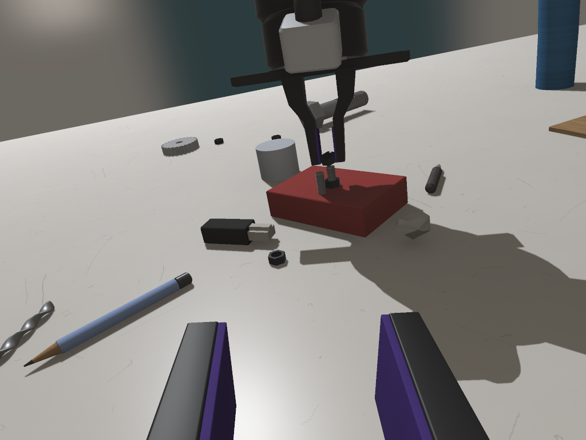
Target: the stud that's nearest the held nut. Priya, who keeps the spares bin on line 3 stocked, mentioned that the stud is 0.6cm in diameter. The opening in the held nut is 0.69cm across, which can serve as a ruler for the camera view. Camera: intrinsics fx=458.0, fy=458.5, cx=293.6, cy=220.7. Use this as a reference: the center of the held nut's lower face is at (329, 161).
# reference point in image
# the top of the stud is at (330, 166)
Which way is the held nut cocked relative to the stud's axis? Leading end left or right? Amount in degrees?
right, 13°
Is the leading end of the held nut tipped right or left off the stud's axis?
right
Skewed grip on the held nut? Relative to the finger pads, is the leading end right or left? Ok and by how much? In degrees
Hard to tell from this view: somewhere between 7° right and 39° right. A closer look or another angle would help.
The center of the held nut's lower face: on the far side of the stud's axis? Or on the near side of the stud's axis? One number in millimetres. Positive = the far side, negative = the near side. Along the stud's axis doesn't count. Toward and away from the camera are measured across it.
-0.1
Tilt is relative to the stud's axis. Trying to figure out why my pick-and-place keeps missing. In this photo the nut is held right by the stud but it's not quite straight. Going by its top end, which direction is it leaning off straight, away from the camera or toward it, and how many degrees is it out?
Toward the camera, 14°
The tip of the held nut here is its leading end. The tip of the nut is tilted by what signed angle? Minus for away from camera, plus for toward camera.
-14°
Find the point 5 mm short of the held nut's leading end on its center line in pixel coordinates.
(327, 155)
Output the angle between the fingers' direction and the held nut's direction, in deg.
30°
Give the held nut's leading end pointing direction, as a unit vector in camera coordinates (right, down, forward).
[0.38, 0.71, 0.59]
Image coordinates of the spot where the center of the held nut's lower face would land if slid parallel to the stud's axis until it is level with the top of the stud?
(330, 166)
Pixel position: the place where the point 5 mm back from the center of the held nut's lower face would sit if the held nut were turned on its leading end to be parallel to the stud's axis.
(328, 154)
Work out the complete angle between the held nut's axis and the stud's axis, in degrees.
19°
